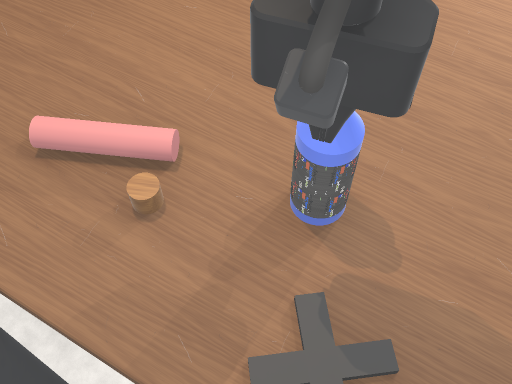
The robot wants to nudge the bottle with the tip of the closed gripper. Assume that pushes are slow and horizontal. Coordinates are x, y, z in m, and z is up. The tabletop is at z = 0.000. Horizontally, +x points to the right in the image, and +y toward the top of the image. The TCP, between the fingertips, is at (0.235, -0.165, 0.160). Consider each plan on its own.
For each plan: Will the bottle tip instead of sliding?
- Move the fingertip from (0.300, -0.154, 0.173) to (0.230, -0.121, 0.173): Yes
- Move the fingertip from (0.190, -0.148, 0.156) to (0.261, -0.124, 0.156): Yes
